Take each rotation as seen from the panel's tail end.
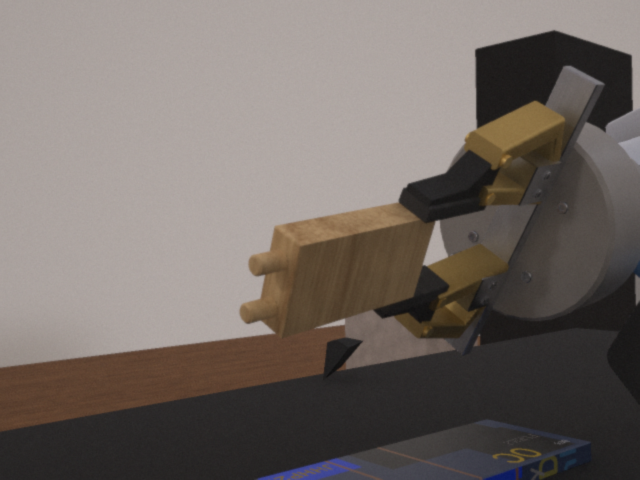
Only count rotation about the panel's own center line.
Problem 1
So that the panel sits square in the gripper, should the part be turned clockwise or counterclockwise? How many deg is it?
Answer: counterclockwise, 7°
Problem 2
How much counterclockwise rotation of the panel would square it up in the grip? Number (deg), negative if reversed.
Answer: 7
